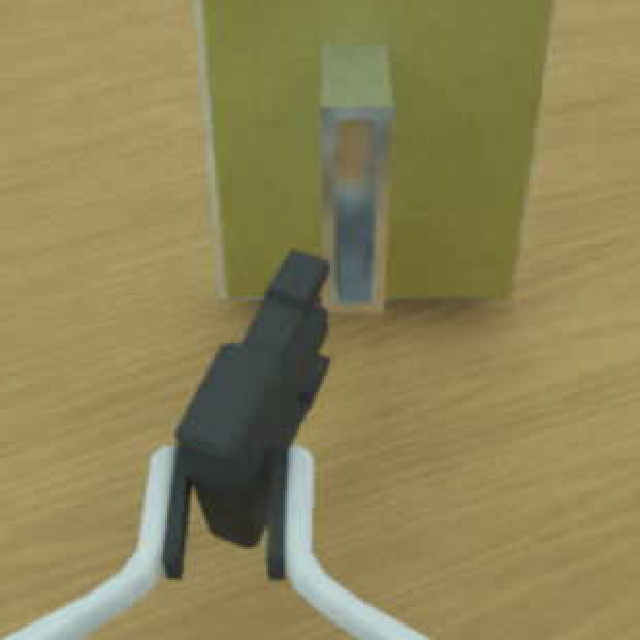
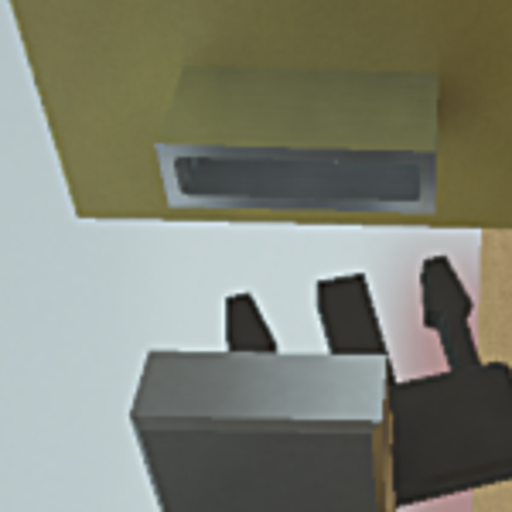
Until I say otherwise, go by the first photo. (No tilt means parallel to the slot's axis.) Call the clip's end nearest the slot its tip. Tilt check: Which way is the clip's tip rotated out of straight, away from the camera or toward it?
The tip is rotated 19° toward the camera.
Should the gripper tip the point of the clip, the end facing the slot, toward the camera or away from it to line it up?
Away from it
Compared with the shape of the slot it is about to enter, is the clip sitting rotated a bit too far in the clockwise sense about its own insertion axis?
Yes
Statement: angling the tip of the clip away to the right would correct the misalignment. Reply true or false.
false
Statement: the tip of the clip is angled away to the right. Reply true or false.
true
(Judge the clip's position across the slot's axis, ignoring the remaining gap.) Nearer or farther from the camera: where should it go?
nearer
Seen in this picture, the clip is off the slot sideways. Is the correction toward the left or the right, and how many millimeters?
Toward the right, 6.7 mm
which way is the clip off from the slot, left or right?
left
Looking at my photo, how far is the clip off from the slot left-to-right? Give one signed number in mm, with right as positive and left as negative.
-6.7 mm
